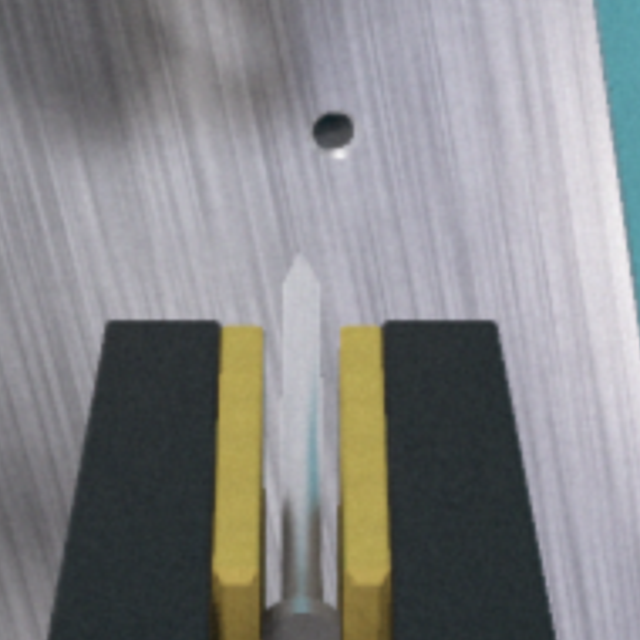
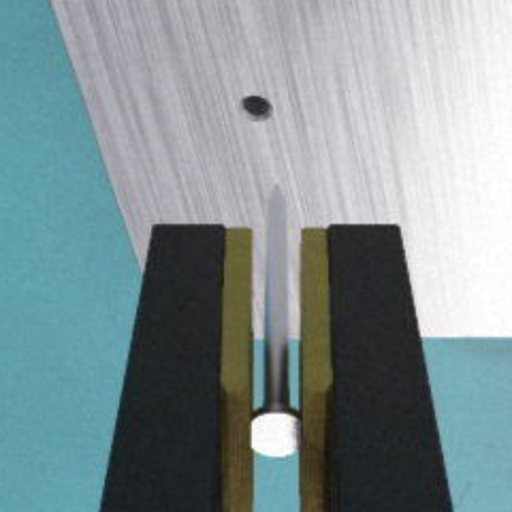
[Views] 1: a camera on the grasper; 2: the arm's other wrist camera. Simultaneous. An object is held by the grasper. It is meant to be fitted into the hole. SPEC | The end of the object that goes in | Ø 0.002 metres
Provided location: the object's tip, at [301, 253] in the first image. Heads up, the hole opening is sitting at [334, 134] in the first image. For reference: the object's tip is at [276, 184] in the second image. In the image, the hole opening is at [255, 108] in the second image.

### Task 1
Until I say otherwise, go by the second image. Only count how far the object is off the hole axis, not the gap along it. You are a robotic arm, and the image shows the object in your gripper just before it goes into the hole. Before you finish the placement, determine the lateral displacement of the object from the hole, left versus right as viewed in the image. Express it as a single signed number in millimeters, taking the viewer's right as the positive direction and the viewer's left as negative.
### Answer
+3.2 mm
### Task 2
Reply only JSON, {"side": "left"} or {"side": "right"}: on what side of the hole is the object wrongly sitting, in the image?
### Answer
{"side": "right"}
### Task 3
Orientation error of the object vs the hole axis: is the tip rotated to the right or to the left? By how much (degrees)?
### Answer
6.4 degrees left
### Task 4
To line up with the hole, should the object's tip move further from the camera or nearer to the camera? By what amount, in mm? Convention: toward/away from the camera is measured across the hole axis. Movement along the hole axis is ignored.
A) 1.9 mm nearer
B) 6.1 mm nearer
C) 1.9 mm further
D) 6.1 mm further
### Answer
C
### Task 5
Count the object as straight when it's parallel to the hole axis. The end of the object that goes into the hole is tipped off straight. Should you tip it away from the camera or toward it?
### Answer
toward
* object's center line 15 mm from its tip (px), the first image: [301, 433]
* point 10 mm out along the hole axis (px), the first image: [360, 217]
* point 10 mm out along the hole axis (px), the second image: [239, 184]
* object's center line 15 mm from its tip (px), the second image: [276, 299]
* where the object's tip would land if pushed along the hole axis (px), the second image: [292, 100]
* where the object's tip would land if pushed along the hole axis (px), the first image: [276, 159]
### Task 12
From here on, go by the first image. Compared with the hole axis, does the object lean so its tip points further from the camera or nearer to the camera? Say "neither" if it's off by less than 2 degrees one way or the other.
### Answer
nearer
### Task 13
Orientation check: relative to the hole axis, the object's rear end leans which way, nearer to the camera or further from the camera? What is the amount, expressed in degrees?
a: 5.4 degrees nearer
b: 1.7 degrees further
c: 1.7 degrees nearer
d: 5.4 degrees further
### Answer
d
